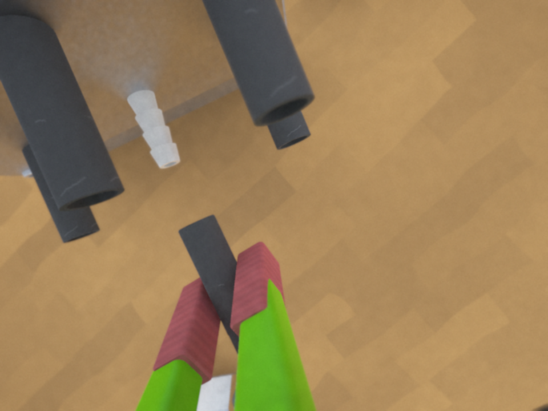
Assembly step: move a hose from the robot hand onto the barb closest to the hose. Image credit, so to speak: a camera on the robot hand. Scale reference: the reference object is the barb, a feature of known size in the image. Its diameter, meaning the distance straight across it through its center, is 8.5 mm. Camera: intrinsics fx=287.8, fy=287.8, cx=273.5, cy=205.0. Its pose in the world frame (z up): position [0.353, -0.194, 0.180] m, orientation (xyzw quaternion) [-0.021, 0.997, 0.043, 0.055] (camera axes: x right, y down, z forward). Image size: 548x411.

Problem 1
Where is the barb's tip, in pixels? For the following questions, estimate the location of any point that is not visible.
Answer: [170, 164]
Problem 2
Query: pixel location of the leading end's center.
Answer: [196, 222]
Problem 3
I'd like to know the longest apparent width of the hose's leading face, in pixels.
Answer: 40
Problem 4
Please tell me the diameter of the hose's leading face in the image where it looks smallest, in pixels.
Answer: 2
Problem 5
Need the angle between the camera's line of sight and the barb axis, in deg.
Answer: 77
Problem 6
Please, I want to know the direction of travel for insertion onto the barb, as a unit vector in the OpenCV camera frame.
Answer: [-0.39, -0.92, -0.03]
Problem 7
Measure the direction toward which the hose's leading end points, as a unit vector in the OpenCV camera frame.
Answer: [-0.43, -0.90, -0.01]
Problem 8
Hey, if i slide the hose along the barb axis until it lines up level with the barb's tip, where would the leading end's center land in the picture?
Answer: [167, 156]
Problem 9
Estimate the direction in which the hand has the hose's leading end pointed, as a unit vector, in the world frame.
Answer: [0.47, -0.88, -0.02]
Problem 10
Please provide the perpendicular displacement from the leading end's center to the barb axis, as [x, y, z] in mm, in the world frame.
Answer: [3.9, 1.8, -9.6]
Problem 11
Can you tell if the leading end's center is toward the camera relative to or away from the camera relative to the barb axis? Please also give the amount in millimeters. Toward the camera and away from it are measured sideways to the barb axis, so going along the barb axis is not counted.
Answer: 10.5 mm toward
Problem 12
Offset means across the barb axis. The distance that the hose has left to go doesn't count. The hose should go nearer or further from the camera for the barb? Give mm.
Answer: Further, 10.5 mm.
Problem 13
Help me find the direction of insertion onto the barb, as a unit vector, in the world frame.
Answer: [0.43, -0.90, 0.00]
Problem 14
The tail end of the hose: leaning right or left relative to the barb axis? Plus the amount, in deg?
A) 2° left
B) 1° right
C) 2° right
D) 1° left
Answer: C
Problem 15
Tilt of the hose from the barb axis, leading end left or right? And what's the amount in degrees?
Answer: 2° left
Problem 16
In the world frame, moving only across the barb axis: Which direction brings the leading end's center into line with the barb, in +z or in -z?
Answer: -z
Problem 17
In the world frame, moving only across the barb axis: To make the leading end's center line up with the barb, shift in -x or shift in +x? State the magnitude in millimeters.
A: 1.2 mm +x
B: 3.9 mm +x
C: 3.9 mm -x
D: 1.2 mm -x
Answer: B
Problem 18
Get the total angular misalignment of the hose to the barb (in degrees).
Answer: 3
